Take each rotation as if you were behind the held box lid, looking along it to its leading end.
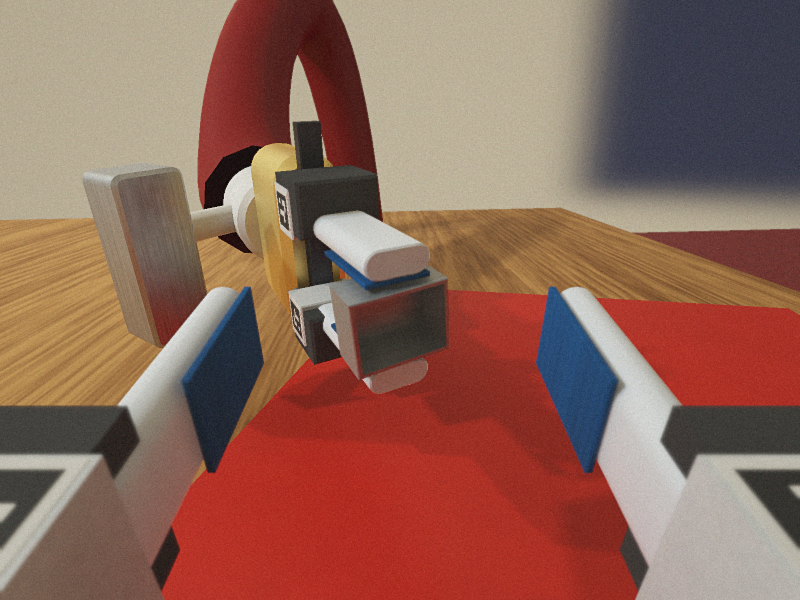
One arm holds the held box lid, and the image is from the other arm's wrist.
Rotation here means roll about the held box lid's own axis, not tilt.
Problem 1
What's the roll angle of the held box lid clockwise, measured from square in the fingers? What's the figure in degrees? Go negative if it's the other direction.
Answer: 4.1
